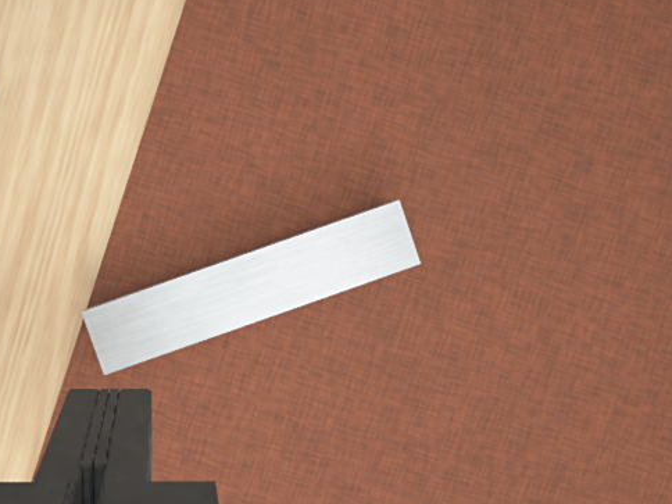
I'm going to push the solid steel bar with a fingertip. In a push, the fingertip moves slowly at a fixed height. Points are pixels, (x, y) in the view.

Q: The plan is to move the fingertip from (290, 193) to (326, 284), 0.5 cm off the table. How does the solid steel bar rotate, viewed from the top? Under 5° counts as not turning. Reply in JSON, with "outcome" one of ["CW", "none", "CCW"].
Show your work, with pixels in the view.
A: In the view, it goes mostly down.
The center of mass is at (249, 286).
The push's line passes right of the center of mass.
Pushing down, right of the center of mass, turns it clockwise.
Answer: {"outcome": "CW"}
